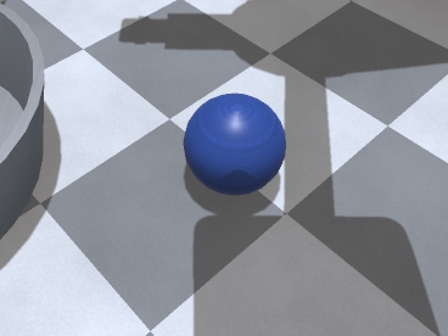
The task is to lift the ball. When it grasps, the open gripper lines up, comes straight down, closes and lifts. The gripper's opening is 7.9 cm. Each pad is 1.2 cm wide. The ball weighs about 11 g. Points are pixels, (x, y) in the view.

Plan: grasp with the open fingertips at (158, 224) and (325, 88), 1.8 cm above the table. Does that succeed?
Yes
